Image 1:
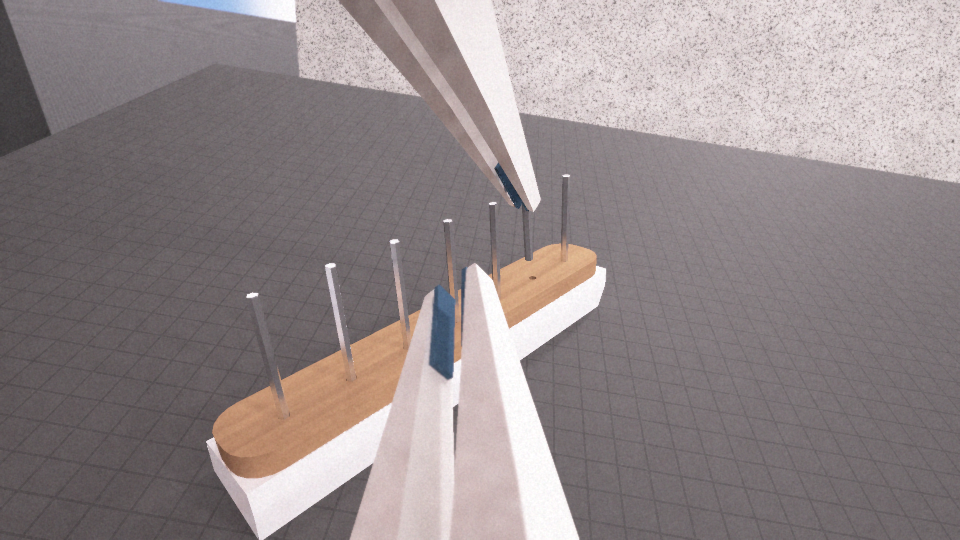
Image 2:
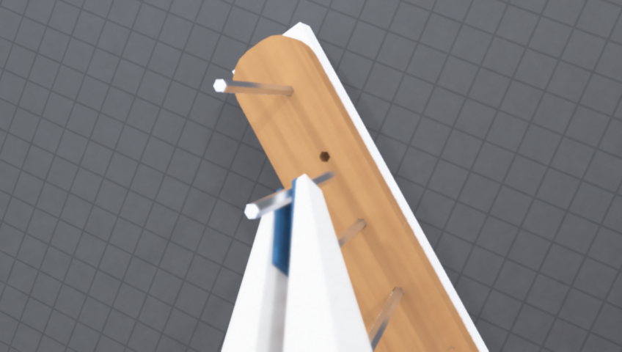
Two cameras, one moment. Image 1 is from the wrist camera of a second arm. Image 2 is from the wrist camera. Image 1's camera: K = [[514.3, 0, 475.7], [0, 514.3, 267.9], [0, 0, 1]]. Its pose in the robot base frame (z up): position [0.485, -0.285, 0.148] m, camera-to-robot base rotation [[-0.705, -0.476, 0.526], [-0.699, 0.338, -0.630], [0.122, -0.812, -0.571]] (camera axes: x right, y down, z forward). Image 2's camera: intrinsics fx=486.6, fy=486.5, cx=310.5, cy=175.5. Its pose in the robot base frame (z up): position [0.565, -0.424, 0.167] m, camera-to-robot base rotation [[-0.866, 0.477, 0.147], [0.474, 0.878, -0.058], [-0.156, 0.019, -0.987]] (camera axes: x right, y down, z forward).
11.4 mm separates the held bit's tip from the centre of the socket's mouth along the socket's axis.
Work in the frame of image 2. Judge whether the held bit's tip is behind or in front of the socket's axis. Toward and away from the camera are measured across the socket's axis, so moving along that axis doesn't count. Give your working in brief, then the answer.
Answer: Image 2: leading end at (331, 175), socket at (324, 156)
Image 1: leading end at (529, 259), socket at (532, 277)
Let g be the gap along the axis, d the offset away from image 2's camera, and s the offset downward in image 2
s ≈ 5.6 mm
In image 2 it looks -0.3 mm out along the axis: 0.35 g + 0.94 d - 0.05 s = -0.3
In image 1 it looks 7.1 mm out along the axis: 0.89 g + 0.34 d - 0.29 s = 7.1
Solving: g = 11.4 mm, d = -4.3 mm
Final answer: In front
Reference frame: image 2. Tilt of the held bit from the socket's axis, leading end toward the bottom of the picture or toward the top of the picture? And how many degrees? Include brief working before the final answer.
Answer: Leading end at (331, 175)
30 mm back along its center line: (280, 198)
If it were straight, that would be at (285, 194)
The difference has a component of 2.2 px toward the bottom of the picture
At about 4.74 px/mm, that's 2.2 / 4.74 = 0.5 mm
Its tail end leans asin(0.5 / 30) = 1° that way, so its leading end points toward the top of the picture
Final answer: 1° up
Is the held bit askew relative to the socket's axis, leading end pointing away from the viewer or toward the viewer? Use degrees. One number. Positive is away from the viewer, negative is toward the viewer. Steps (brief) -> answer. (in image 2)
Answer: Leading end at (331, 175)
30 mm back along its center line: (280, 198)
If it were straight, that would be at (285, 194)
The difference has a component of 6.2 px away from the viewer
At about 4.25 px/mm, that's 6.2 / 4.25 = 1.5 mm
Its tail end leans asin(1.5 / 30) = 3° that way, so its leading end points toward the viewer
Final answer: -3
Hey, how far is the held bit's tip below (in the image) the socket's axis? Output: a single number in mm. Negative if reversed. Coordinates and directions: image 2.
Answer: 5.6
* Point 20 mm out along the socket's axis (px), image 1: (532, 233)
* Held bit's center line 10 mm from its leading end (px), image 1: (527, 236)
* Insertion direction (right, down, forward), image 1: [0.05, 0.90, 0.43]
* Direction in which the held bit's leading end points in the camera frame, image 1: [0.09, 0.91, 0.40]
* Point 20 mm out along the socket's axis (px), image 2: (298, 164)
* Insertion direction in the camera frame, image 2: [0.36, -0.13, 0.92]
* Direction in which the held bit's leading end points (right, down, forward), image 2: [0.40, -0.16, 0.90]
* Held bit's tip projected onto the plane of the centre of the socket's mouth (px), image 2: (343, 170)
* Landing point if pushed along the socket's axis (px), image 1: (529, 285)
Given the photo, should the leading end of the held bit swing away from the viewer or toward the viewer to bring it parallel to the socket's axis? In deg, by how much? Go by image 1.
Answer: 2° away
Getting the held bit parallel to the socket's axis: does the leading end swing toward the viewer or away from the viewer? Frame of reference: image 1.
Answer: Away
